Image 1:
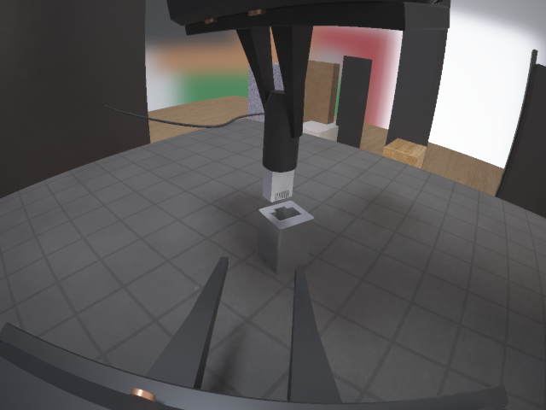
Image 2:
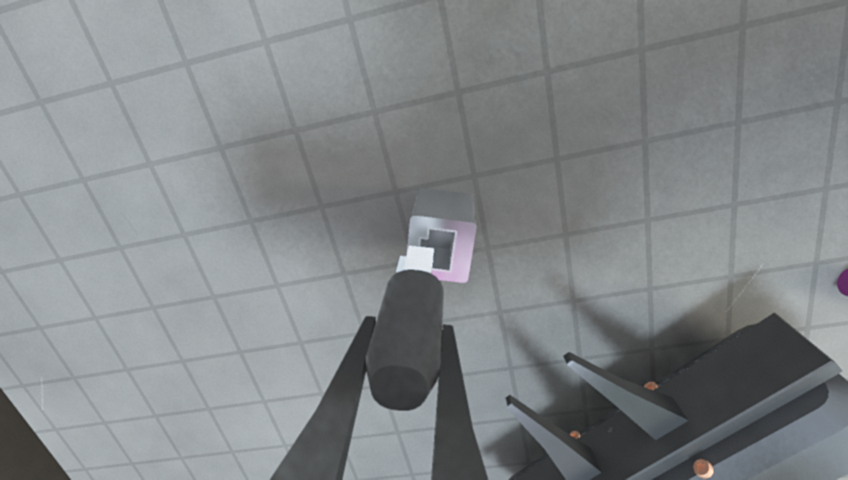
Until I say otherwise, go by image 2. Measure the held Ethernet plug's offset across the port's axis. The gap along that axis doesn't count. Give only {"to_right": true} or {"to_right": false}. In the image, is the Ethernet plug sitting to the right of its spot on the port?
{"to_right": false}
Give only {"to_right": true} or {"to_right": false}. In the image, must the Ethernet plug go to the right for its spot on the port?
{"to_right": true}
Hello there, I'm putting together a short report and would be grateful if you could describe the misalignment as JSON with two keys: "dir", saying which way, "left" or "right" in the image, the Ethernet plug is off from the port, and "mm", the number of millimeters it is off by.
{"dir": "left", "mm": 5}
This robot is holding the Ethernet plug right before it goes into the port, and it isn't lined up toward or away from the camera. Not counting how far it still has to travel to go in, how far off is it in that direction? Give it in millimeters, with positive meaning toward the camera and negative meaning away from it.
-2 mm
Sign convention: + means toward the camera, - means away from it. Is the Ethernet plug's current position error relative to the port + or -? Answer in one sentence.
The error is -.
